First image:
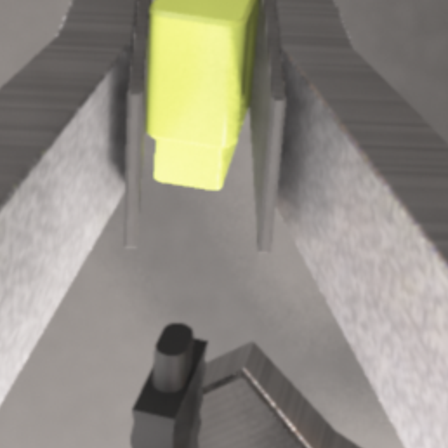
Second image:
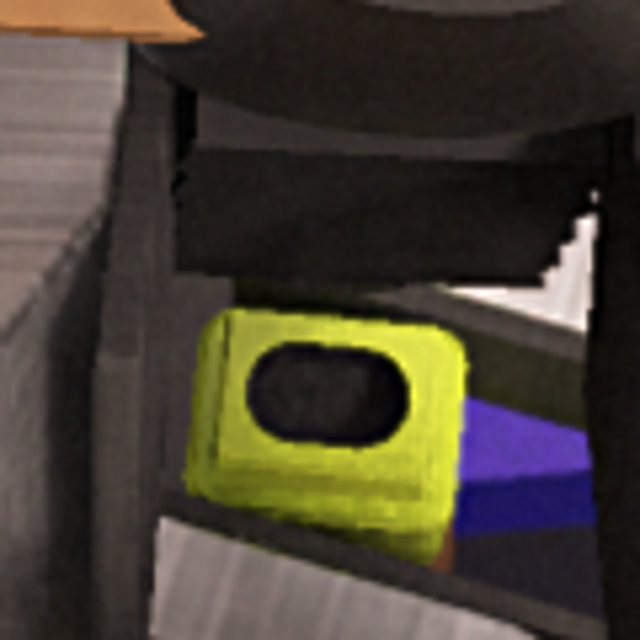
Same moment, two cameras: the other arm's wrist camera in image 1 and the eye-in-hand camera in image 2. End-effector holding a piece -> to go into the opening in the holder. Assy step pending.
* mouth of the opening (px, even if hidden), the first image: x=196, y=161
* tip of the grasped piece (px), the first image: x=174, y=339
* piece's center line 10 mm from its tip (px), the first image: x=170, y=397
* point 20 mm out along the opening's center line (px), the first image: x=189, y=287
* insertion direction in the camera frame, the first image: [0.08, -0.90, -0.43]
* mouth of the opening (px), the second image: x=328, y=394
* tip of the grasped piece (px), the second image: x=343, y=245
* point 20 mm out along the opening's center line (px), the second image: x=334, y=318
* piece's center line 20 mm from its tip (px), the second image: x=384, y=139
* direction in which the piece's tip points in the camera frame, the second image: [-0.13, 0.25, 0.96]
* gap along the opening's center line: 29.2 mm
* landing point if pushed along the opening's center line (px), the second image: x=332, y=366
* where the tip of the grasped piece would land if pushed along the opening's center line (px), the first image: x=184, y=159
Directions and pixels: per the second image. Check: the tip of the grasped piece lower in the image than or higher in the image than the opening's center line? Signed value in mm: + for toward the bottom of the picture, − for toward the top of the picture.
-1.5
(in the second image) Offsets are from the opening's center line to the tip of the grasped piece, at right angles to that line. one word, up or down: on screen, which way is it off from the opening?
up
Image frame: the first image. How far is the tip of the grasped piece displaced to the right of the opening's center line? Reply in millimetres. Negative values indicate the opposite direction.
-1.5
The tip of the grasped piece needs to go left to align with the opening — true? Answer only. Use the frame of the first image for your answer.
no
